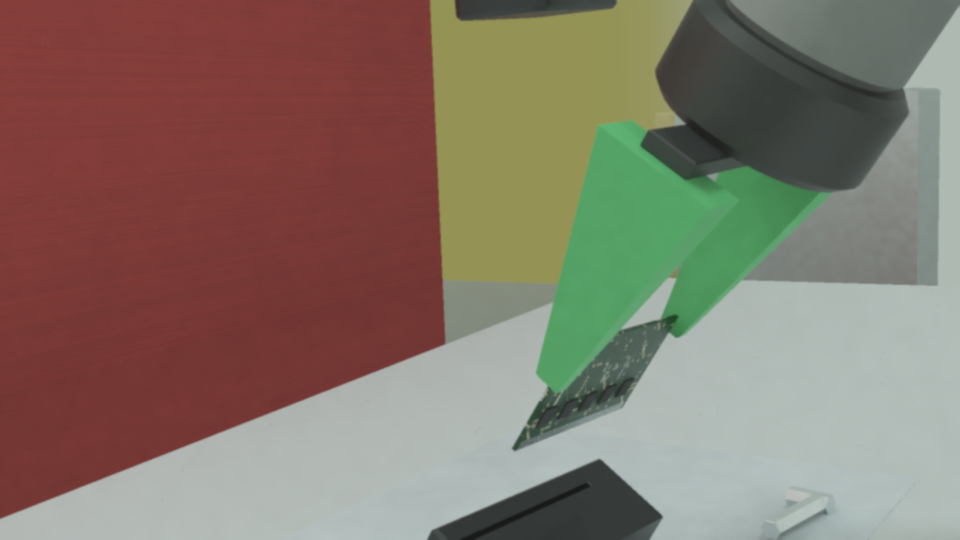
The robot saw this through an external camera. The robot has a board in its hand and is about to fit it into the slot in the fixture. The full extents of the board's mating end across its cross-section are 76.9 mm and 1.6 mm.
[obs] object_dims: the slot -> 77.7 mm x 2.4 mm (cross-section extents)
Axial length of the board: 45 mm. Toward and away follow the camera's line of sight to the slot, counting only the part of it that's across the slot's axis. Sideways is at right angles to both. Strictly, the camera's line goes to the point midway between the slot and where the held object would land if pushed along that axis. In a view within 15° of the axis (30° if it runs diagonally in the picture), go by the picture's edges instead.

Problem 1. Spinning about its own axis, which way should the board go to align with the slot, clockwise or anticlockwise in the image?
It should go clockwise.

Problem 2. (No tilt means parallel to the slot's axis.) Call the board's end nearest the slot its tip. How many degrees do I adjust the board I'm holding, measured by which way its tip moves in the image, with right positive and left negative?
2.7°

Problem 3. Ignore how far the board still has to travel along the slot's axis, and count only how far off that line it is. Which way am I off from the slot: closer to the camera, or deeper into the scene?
Closer to the camera.

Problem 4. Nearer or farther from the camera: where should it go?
farther

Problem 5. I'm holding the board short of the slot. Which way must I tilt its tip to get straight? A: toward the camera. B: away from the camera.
B

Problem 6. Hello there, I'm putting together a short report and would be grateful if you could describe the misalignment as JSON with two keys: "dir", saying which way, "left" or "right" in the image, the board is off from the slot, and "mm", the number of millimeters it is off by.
{"dir": "left", "mm": 1.2}

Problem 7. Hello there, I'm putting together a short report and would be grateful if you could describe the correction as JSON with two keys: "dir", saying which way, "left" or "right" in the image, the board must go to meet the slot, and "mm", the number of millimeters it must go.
{"dir": "right", "mm": 1.2}

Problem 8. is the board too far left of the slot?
yes
